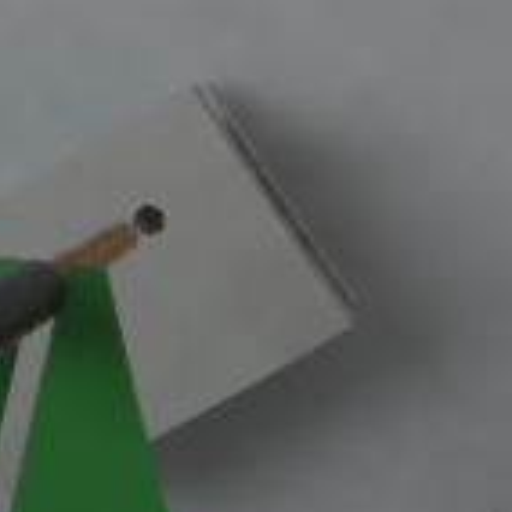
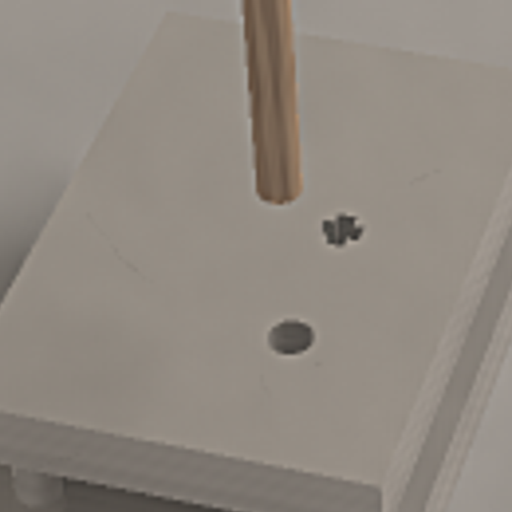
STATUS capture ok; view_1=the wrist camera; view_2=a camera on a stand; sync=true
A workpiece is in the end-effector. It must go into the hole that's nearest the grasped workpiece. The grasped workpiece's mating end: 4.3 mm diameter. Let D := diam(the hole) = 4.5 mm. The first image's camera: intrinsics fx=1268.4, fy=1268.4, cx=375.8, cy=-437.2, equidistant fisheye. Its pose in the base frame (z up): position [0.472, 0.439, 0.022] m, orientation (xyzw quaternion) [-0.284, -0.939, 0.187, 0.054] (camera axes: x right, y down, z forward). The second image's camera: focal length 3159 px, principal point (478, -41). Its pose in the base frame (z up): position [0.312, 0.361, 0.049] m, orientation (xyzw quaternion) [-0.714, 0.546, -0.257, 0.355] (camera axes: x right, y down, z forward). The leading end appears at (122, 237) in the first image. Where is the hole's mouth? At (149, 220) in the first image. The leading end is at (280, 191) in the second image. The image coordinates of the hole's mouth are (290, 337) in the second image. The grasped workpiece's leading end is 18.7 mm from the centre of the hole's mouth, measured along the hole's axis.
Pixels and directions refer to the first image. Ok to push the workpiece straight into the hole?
Yes. It's lined up and straight, so guide it straight in.

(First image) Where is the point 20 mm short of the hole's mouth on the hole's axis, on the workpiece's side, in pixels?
(121, 238)

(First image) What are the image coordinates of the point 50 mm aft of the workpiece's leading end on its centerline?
(12, 304)

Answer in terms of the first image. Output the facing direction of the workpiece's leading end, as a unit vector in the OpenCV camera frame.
[0.02, 0.38, 0.93]

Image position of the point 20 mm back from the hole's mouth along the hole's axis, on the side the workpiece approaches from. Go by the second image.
(278, 181)

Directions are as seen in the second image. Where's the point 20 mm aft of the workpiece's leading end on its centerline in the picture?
(268, 21)

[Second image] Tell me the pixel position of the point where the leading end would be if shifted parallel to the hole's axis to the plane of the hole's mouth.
(291, 337)

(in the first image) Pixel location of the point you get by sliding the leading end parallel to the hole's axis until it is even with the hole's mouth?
(148, 220)
